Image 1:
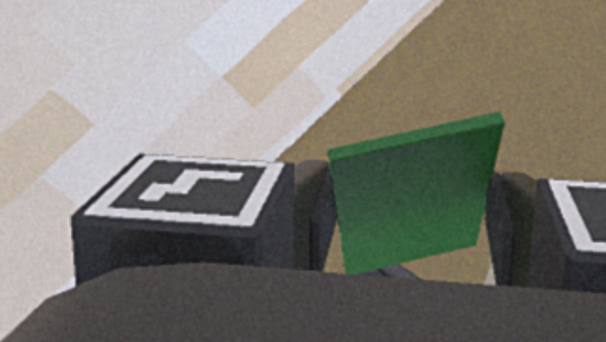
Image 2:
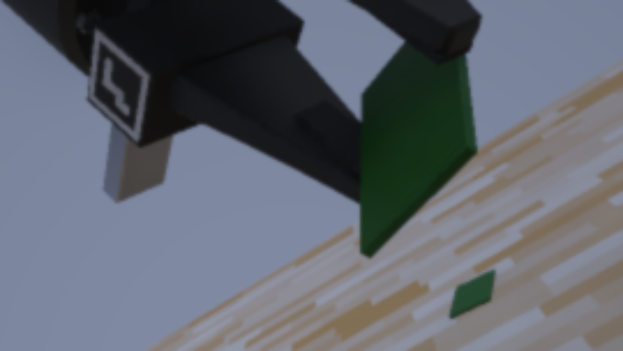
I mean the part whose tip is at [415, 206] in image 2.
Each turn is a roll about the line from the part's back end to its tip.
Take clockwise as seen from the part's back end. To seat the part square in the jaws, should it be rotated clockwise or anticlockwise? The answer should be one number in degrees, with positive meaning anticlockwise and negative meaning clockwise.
-18
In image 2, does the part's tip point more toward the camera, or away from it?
Toward
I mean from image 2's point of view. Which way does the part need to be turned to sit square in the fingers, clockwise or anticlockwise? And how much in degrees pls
Anticlockwise, 18°
